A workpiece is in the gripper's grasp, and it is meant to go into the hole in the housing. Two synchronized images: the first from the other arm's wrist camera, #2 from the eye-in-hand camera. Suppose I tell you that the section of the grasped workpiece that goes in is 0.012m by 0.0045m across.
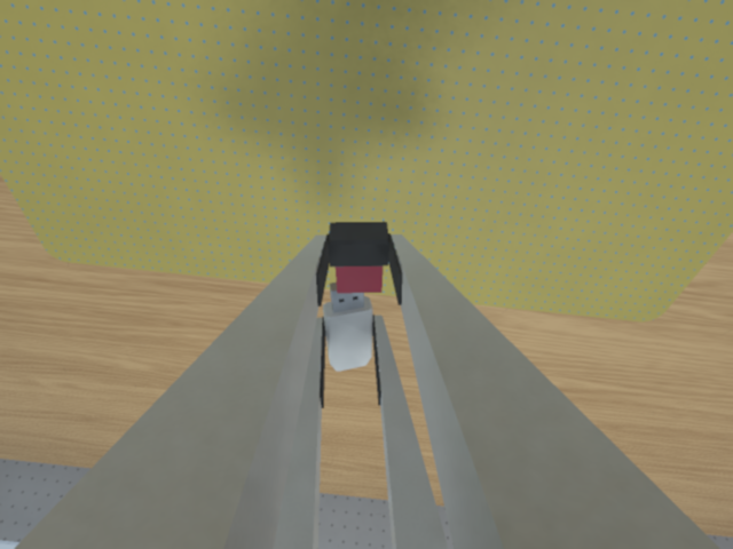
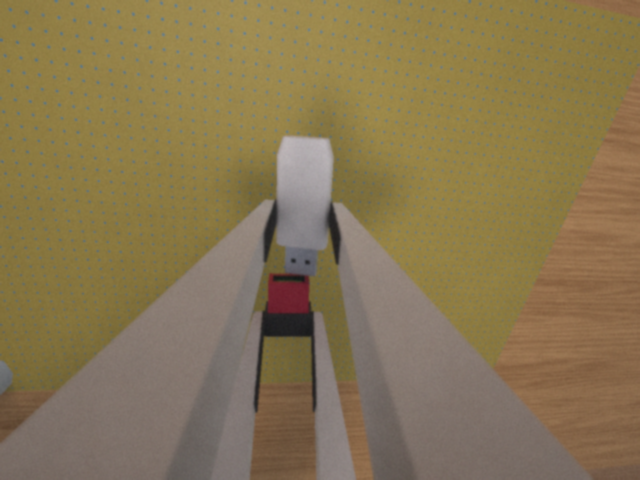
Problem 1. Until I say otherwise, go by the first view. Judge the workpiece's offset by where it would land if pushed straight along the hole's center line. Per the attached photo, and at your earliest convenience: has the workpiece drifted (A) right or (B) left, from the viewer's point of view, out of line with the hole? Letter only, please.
B
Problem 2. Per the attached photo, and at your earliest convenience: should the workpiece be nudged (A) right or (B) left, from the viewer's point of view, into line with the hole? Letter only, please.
A
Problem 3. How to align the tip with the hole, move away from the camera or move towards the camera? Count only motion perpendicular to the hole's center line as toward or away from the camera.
Towards
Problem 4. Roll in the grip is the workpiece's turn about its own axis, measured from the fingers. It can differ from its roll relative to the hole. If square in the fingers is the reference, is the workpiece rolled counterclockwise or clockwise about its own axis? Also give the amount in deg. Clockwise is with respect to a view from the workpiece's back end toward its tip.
Clockwise, 10.8°
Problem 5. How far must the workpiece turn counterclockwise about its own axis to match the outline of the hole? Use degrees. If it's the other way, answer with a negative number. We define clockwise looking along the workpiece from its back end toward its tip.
12.6
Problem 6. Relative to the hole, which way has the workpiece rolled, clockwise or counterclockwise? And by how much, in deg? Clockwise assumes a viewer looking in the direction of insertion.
Clockwise, 12.6°
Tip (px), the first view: (346, 284)
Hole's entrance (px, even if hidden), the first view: (359, 284)
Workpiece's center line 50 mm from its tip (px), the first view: (350, 361)
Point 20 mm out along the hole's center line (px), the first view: (359, 320)
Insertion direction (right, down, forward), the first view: [0.00, -0.72, -0.69]
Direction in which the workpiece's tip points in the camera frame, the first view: [0.00, -0.72, -0.69]
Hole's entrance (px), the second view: (289, 278)
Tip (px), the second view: (301, 272)
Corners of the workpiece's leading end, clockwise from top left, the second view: (287, 267), (317, 271), (315, 276), (284, 273)
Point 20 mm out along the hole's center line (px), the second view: (290, 229)
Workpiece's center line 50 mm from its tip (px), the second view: (306, 139)
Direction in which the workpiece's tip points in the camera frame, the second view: [-0.06, 0.92, 0.38]
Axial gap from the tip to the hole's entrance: 1.7 mm
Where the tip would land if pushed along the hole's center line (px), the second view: (301, 276)
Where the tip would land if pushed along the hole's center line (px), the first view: (346, 280)
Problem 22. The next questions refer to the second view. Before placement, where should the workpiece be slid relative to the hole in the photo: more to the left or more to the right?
It should be slid more to the left.
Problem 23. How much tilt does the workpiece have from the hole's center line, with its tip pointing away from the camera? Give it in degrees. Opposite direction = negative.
0.0
